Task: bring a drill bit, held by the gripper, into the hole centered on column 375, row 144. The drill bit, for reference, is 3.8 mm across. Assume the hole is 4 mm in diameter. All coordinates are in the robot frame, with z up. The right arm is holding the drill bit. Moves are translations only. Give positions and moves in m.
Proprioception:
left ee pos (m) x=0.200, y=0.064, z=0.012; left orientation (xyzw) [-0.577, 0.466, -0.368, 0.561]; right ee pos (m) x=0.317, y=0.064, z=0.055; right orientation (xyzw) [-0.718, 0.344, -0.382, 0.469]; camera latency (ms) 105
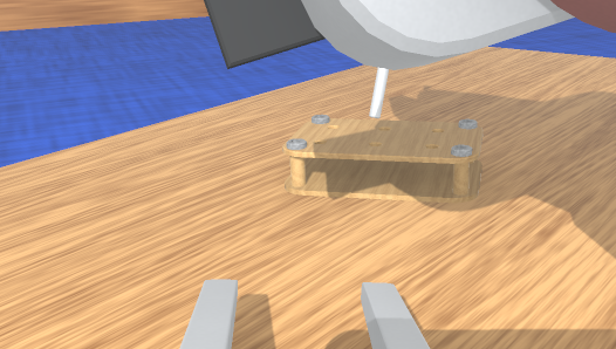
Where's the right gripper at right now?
x=0.317, y=0.064, z=0.055
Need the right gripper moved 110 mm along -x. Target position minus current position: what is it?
x=-0.110, y=0.000, z=0.000
